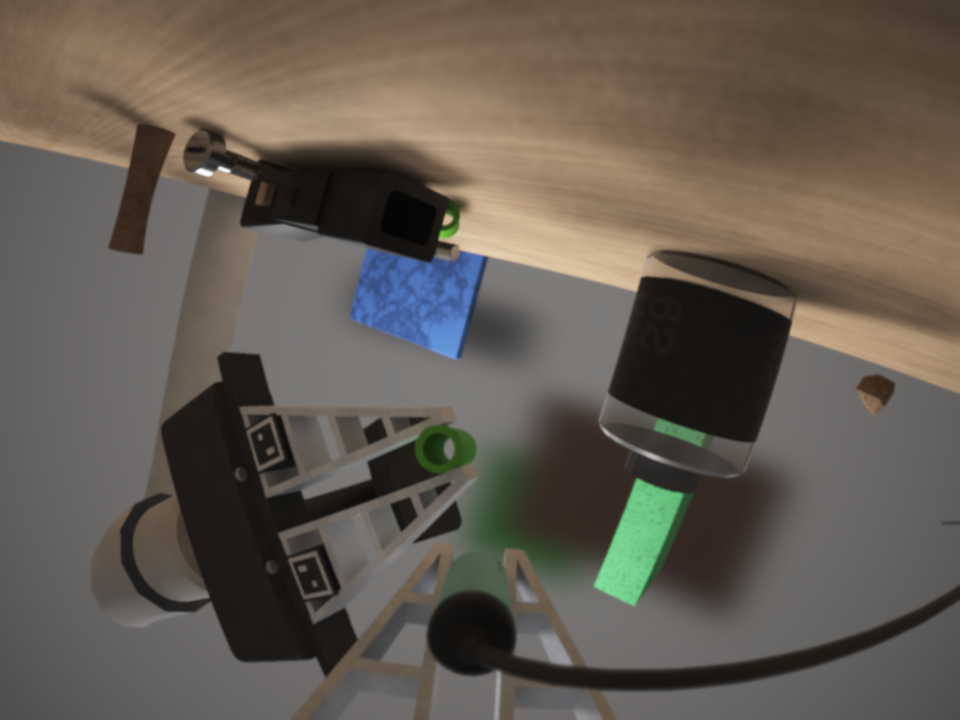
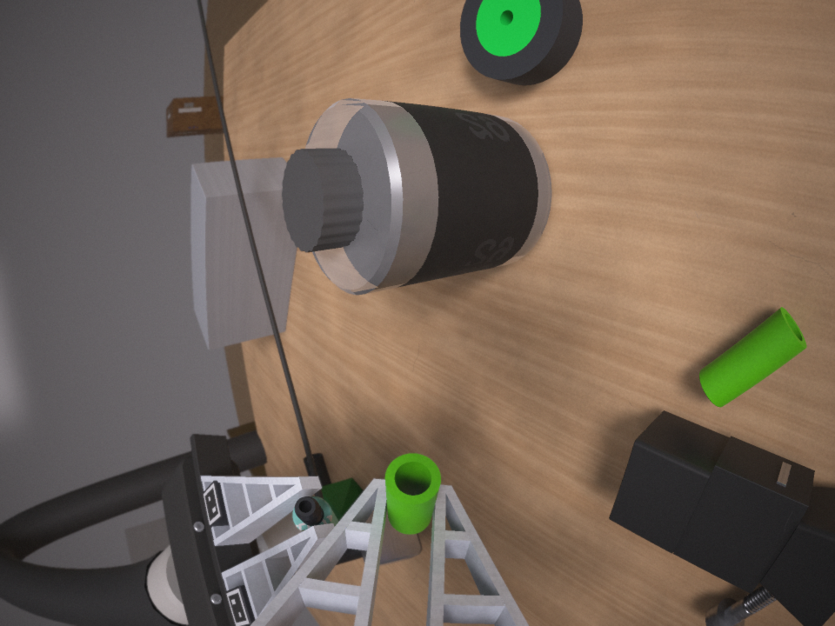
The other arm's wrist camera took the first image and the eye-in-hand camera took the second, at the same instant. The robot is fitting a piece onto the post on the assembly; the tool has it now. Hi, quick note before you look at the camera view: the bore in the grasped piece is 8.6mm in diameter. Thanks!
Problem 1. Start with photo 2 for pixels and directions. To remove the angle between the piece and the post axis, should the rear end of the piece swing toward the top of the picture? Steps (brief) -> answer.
Leading end at [409, 513]
30 mm back along its center line: [412, 479]
If it were straight, that would be at [417, 490]
The difference has a component of 11.2 px toward the top of the picture
At about 4.08 px/mm, that's 11.2 / 4.08 = 2.7 mm
Its rear end leans asin(2.7 / 30) = 5° that way, so its leading end points toward the bottom of the picture
=> no
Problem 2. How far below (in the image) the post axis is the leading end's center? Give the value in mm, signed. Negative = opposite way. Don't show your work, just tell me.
1.6
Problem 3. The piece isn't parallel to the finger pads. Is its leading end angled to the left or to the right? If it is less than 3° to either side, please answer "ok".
ok
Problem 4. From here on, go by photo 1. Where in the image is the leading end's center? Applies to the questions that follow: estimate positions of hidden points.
[438, 448]
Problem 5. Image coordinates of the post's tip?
[477, 564]
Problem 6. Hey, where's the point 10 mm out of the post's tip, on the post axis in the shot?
[478, 556]
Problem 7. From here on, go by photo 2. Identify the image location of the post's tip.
[305, 506]
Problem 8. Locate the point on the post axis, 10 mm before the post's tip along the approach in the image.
[299, 499]
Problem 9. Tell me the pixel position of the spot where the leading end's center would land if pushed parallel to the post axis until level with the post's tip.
[408, 516]
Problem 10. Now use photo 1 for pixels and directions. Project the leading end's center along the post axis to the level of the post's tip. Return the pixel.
[436, 449]
